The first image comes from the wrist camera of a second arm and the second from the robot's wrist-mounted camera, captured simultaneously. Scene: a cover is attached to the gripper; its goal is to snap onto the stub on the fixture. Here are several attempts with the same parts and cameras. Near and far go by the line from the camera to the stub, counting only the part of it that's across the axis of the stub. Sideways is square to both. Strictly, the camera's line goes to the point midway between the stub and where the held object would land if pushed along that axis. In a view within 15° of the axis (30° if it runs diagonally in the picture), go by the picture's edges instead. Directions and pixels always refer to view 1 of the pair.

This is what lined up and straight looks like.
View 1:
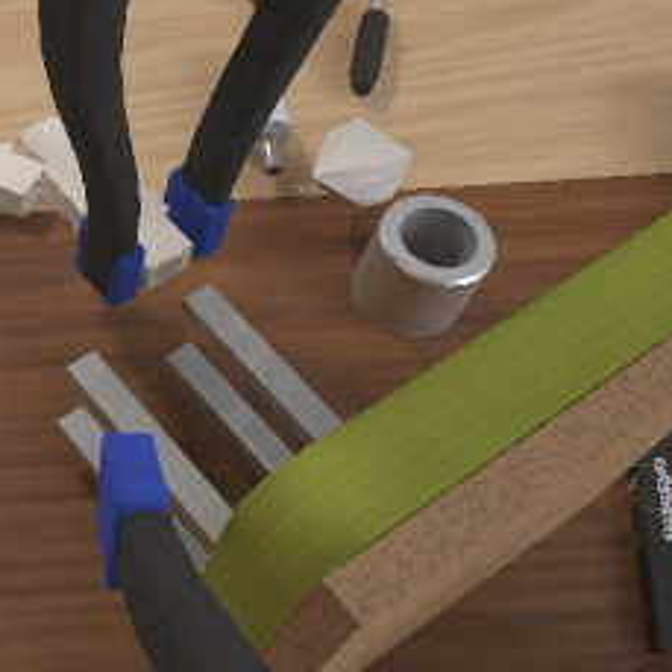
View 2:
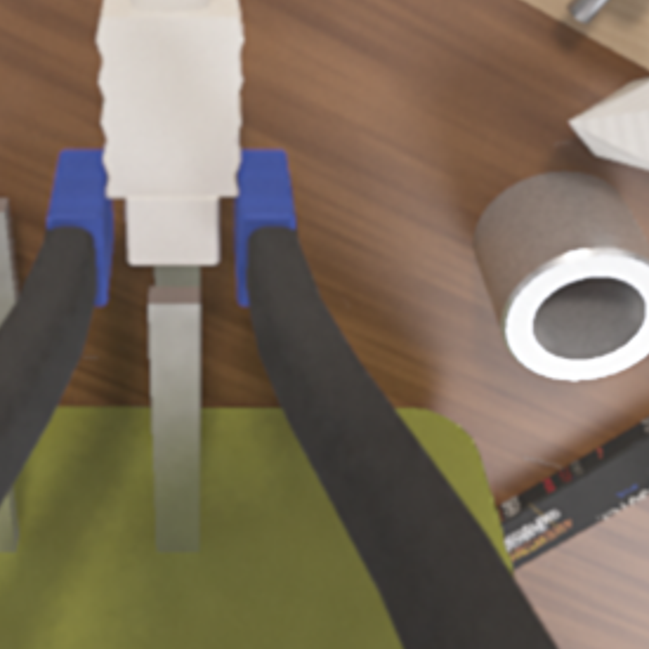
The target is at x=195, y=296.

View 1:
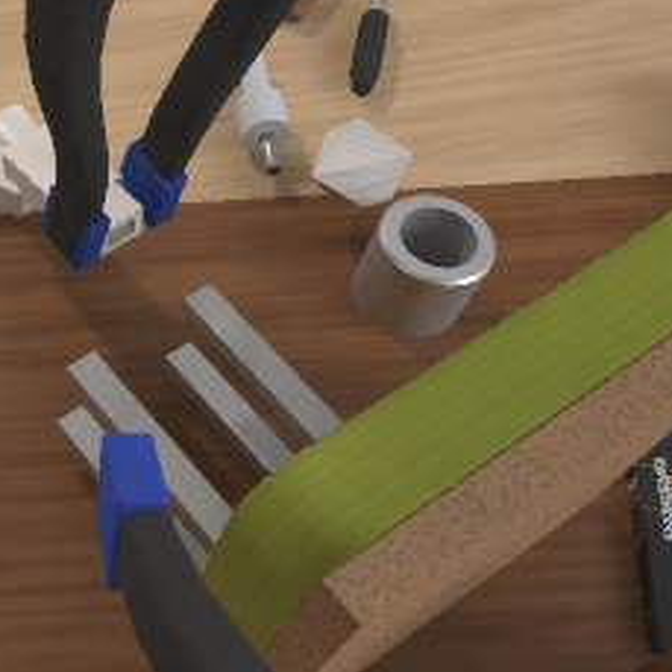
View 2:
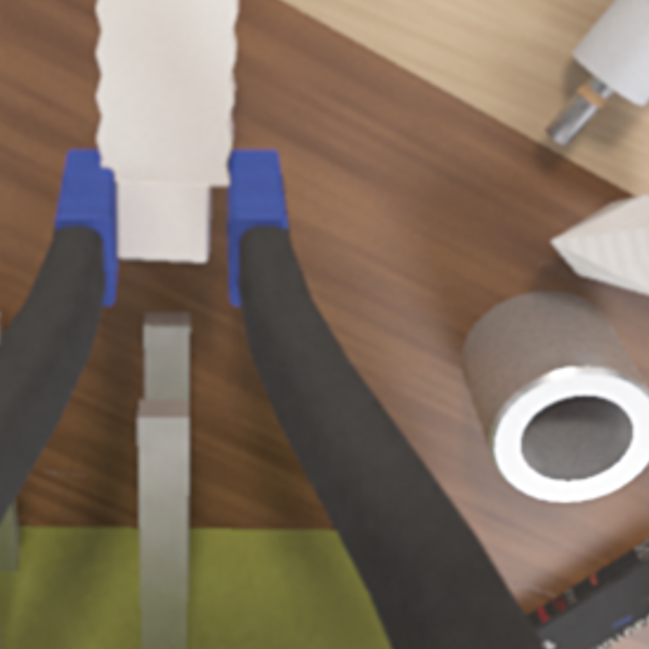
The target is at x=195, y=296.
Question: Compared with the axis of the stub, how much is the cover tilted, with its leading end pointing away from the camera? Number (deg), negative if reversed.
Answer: -6

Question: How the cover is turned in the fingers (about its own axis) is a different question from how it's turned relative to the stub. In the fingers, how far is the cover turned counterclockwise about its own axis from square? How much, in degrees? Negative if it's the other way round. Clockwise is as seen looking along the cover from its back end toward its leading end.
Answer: -3

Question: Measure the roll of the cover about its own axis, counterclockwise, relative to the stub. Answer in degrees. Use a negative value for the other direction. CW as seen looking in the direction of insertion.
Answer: -4
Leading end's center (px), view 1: x=121, y=232
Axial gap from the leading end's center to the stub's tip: 26.7 mm

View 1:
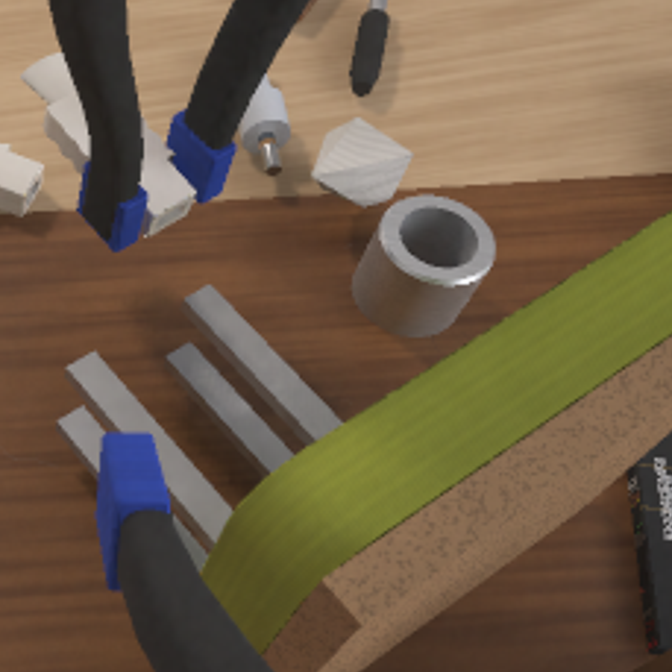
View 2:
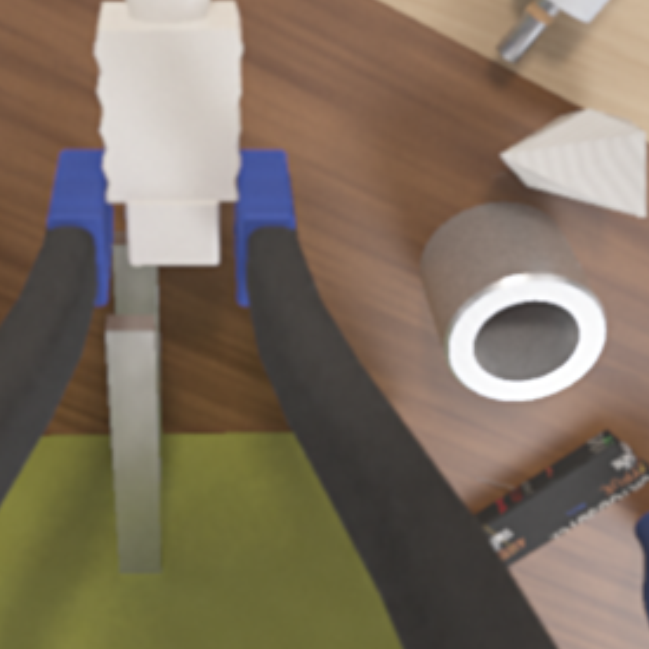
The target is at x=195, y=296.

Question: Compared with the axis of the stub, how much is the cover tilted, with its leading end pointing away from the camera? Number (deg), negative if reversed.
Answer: +5

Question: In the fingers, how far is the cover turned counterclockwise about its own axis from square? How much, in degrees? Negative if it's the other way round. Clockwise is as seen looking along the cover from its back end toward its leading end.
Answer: 0

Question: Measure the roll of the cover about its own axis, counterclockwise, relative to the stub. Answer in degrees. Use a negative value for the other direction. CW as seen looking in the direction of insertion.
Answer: -1
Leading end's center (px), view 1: x=171, y=215
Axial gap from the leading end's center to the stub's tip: 19.0 mm
